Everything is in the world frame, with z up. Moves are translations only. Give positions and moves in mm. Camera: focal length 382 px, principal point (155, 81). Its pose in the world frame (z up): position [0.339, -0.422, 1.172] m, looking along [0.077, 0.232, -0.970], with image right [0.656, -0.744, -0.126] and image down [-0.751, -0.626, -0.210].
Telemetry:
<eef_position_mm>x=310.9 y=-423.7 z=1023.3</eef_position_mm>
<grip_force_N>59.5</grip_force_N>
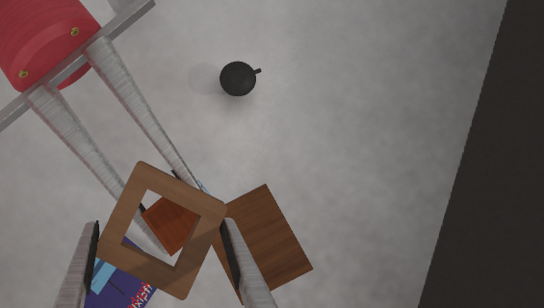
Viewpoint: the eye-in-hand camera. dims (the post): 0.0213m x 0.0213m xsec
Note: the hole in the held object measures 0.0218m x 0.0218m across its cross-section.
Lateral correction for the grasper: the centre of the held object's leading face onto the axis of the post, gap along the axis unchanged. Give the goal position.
x=312.6 y=-425.4 z=1023.4
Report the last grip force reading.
59.5 N
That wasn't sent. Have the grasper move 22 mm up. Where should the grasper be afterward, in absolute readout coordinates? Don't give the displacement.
x=310.9 y=-423.7 z=1045.3
